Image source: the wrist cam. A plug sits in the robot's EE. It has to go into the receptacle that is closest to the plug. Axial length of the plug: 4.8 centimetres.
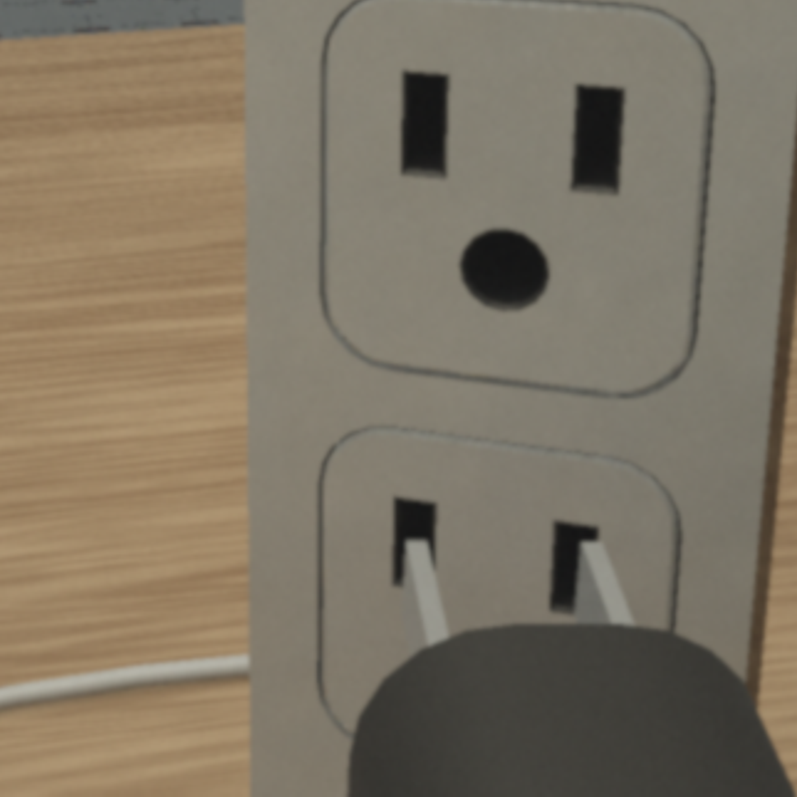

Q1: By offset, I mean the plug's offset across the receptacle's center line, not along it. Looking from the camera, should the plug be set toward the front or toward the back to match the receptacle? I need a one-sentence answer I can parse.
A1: It should be set toward the back.

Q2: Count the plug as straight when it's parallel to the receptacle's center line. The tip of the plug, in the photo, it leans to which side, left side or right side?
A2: left

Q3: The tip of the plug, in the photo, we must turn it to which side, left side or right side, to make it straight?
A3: right

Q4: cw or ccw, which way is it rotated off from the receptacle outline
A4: cw

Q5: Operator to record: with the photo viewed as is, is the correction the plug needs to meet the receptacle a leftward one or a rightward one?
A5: Leftward

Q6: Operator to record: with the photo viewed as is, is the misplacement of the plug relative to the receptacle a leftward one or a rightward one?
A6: Rightward

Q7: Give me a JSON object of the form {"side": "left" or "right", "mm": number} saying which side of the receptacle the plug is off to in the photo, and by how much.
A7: {"side": "right", "mm": 0.8}
